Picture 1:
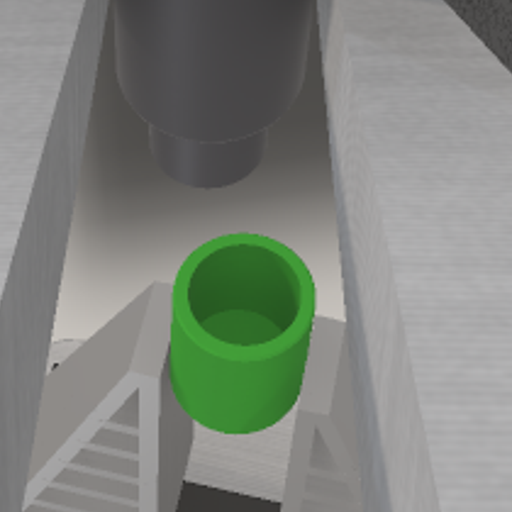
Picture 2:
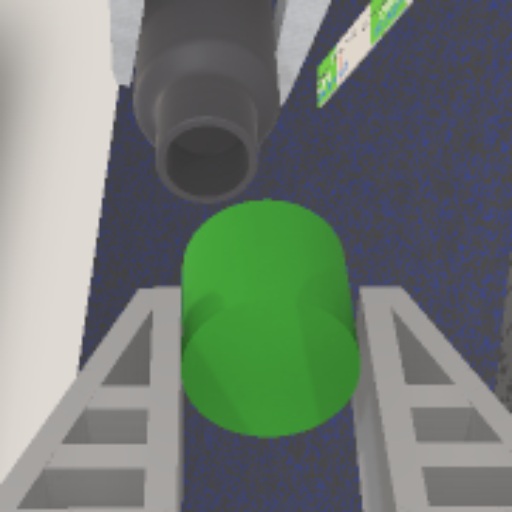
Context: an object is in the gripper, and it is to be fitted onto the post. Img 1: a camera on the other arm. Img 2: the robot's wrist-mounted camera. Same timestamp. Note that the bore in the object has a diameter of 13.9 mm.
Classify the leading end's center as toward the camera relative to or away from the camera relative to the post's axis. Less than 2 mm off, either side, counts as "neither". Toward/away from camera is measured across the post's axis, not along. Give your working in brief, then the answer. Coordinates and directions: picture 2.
Picture 2: leading end at (263, 267), post at (207, 162)
Picture 1: leading end at (244, 293), post at (208, 138)
Let g be the gap along the axis, d the offset away from picture 2's camera, and s the offset to the right in picture 2
s ≈ 6.2 mm
In picture 2 it looks 11.3 mm out along the axis: 0.57 g + 0.82 d - 0.03 s = 11.3
In picture 1 it looks 18.3 mm out along the axis: 0.57 g - 0.8 d + 0.2 s = 18.3
Solving: g = 25.1 mm, d = -3.4 mm
So: toward
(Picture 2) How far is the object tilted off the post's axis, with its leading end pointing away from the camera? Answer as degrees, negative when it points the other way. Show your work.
If it were straight, the object would be seen about 39° from end-on
It's seen about 35° from end-on
Its back end leans 39 - 35 = 4° toward the camera, so its leading end points away from the camera
So: 4
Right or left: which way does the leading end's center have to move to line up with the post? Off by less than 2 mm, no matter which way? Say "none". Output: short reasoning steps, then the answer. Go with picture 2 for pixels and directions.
Leading end at (263, 267), post at (207, 162)
Gap along the axis ≈ 25.3 mm
Pushed straight on, it lands at (255, 137)
Its miss has a component of 49.6 px right
Scale that way ≈ 8.04 px/mm
Offset = 49.6 / 8.04 = 6.2 mm
So: left
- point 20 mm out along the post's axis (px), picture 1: (204, 234)
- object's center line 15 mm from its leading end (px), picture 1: (238, 358)
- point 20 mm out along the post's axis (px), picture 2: (207, 263)
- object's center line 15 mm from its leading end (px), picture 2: (269, 354)
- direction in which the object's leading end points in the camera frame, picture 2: [0.00, -0.64, 0.77]
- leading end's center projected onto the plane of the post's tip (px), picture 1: (254, 177)
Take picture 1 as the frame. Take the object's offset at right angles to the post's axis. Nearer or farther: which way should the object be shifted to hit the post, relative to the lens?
Farther
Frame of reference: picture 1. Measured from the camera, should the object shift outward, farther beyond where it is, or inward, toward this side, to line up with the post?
Outward
